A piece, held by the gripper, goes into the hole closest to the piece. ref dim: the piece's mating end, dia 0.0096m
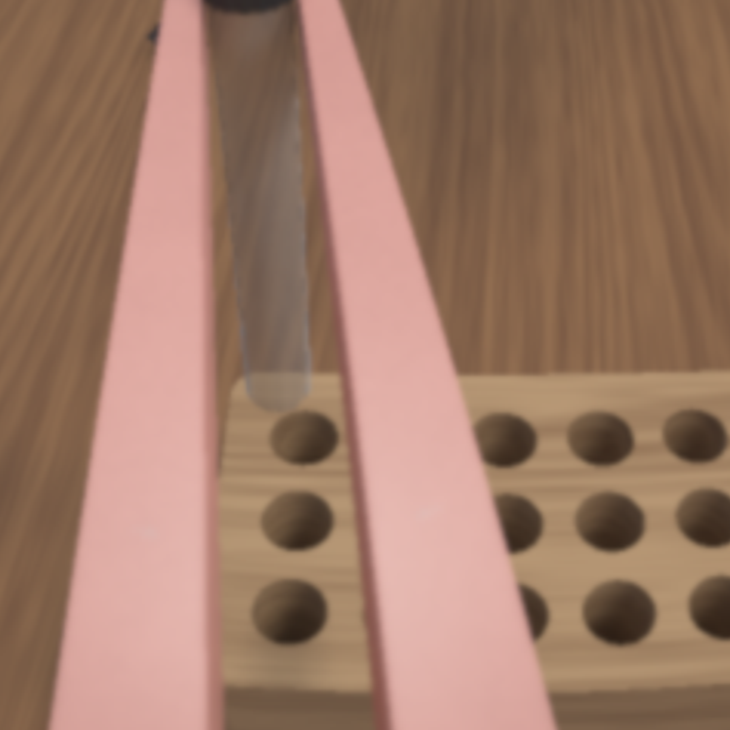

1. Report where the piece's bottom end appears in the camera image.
(278, 389)

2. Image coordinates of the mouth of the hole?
(297, 520)

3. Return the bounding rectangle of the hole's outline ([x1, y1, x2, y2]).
[260, 490, 334, 551]

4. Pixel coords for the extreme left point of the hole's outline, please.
(260, 523)

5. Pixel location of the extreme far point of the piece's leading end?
(277, 367)

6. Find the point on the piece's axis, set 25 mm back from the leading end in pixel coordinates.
(270, 275)

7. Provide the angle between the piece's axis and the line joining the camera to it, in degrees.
39

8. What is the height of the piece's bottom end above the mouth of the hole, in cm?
3.78

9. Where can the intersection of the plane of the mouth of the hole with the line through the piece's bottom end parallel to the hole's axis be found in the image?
(286, 521)

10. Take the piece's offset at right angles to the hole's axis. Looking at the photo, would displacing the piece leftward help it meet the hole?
No

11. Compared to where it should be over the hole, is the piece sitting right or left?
left
